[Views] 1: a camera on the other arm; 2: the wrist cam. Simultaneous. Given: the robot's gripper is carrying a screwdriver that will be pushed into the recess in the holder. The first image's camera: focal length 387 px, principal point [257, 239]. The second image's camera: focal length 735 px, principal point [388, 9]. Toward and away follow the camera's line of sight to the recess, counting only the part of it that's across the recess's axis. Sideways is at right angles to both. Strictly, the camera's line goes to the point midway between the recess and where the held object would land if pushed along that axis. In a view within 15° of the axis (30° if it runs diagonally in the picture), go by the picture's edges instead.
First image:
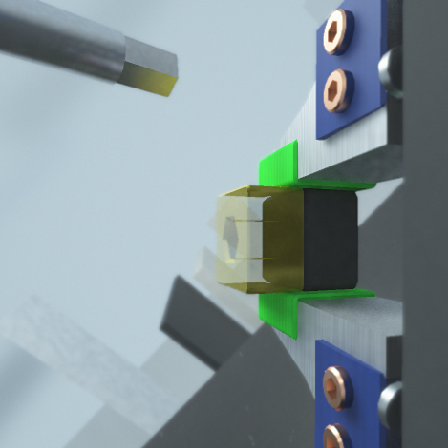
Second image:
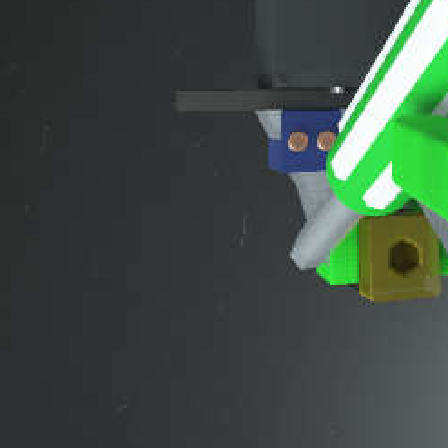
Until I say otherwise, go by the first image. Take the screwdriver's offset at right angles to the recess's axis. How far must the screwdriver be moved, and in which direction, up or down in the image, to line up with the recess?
30.3 mm down
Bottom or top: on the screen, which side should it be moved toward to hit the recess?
bottom
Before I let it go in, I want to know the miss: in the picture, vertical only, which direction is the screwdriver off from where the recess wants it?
Up
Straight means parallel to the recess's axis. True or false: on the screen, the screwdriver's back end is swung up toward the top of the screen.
True
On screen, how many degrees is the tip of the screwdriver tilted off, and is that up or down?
4°, down
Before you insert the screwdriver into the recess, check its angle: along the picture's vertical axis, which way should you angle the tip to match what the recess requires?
Up
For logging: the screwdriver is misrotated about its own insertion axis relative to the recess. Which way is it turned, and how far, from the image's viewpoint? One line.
clockwise 24 degrees
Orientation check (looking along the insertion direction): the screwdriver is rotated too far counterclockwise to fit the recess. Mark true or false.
False
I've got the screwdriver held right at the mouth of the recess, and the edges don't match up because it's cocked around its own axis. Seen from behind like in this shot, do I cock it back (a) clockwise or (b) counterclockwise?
b
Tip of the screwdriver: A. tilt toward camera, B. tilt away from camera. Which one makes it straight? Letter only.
A
